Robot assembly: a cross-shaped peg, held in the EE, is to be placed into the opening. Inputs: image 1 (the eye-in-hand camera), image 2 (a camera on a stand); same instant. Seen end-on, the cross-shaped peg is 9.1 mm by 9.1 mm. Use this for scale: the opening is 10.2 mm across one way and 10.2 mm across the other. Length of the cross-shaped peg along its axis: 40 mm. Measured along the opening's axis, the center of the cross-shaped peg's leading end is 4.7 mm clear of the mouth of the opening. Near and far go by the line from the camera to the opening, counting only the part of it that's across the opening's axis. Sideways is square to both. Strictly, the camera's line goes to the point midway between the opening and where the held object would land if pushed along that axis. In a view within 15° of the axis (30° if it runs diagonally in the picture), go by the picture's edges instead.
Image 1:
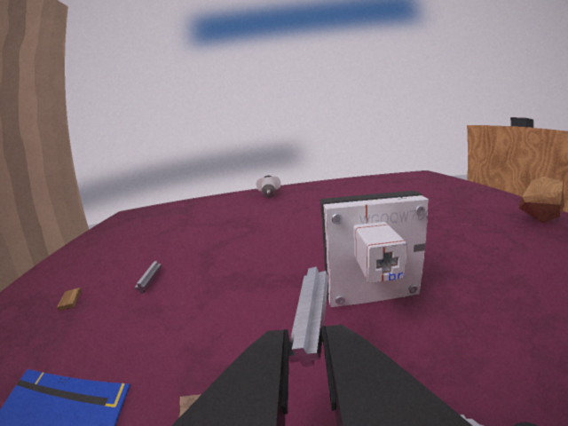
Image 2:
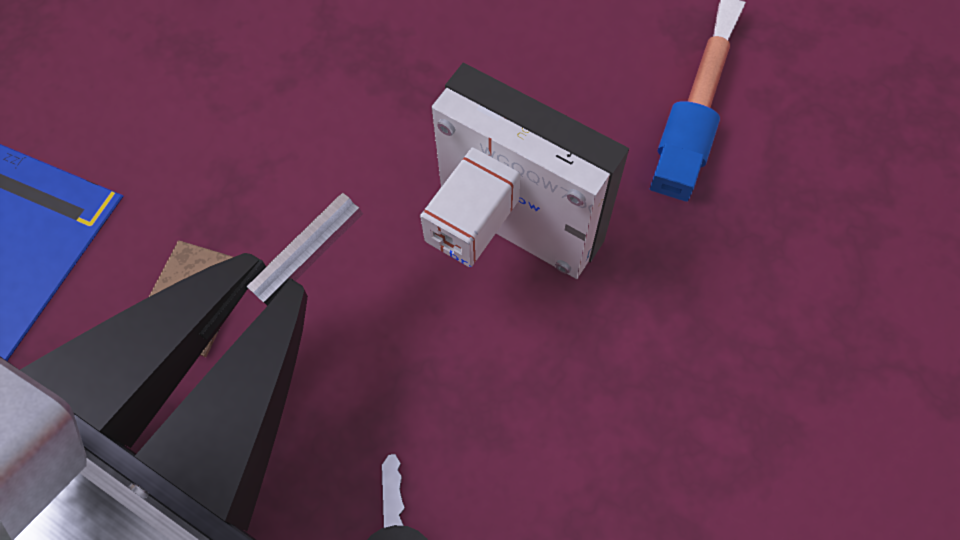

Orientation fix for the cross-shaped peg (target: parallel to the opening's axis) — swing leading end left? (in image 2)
yes
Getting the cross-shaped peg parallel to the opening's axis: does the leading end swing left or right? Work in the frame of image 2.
left
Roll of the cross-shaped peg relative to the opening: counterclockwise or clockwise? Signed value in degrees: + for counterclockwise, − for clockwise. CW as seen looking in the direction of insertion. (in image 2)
16
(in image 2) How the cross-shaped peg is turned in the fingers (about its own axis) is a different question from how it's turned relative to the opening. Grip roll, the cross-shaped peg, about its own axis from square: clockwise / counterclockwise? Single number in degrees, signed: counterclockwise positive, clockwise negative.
16
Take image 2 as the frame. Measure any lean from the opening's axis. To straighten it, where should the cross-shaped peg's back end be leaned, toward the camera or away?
It should be leaned toward the camera.
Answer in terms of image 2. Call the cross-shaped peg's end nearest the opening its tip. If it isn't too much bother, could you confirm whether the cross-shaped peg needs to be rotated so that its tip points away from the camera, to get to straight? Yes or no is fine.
Yes
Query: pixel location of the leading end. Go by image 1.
(316, 276)
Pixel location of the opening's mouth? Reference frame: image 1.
(387, 263)
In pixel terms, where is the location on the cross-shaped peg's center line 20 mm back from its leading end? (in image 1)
(311, 311)
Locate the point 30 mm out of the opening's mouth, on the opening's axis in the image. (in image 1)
(415, 303)
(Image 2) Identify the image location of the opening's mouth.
(446, 242)
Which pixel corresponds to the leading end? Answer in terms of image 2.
(352, 203)
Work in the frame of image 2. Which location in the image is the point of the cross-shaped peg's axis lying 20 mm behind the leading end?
(305, 249)
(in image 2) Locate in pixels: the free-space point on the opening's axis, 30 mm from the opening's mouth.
(388, 320)
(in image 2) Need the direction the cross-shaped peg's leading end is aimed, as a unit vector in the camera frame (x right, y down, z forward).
[0.67, -0.71, 0.21]
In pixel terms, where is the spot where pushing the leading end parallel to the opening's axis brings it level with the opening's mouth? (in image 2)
(361, 192)
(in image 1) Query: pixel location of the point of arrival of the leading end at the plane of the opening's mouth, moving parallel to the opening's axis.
(315, 271)
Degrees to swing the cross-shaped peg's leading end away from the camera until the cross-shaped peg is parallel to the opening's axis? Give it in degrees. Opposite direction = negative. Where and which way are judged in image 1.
2
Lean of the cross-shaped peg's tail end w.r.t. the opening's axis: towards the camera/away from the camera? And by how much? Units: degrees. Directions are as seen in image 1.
2 deg away
